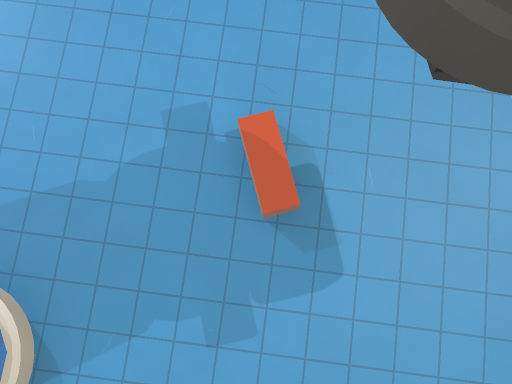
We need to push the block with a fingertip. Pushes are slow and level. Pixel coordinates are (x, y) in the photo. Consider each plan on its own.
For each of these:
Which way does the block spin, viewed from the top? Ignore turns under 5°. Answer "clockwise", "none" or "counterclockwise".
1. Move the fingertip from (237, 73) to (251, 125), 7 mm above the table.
none
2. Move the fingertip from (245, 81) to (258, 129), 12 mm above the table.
none
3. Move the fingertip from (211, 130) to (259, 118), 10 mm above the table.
clockwise
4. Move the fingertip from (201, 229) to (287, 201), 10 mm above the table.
counterclockwise
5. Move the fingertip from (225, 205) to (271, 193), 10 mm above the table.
counterclockwise
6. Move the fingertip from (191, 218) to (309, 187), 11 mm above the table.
counterclockwise
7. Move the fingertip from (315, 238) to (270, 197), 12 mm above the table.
clockwise
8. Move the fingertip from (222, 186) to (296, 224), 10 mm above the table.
counterclockwise
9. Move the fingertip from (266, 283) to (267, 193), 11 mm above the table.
none
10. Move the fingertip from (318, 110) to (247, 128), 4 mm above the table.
counterclockwise
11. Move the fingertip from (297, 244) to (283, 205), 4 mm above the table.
none
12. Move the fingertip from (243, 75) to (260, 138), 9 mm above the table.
none
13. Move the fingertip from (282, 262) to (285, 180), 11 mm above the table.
counterclockwise
